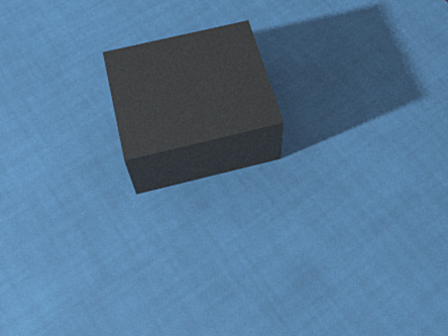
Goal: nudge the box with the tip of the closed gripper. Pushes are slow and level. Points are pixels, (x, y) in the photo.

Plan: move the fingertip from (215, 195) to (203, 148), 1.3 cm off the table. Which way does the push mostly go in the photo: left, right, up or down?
up

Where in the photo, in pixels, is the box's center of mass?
(193, 106)

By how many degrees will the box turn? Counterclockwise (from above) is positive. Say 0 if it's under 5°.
0
